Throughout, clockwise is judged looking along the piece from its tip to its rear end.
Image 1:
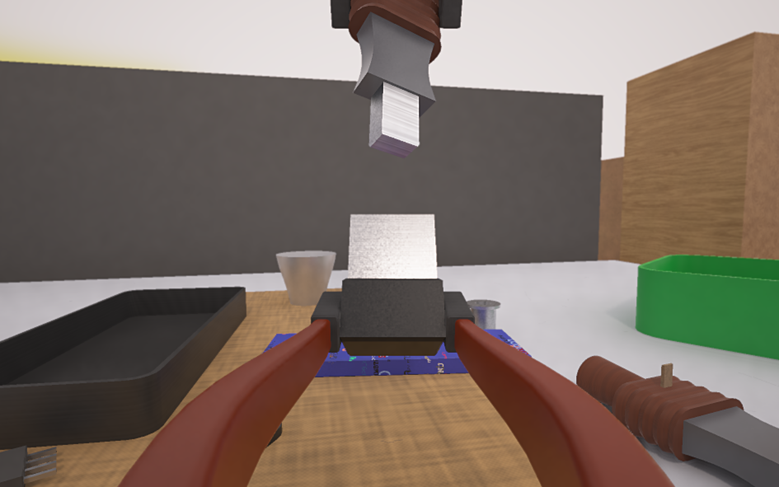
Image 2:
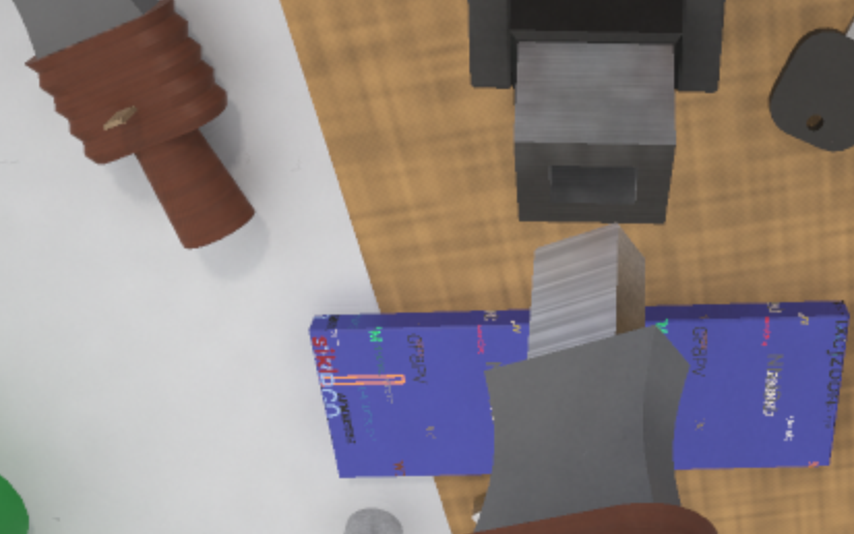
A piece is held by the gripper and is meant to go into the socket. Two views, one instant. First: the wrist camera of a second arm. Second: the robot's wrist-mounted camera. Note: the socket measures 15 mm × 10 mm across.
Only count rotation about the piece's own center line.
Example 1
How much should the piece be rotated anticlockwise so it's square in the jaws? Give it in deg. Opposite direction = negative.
+29
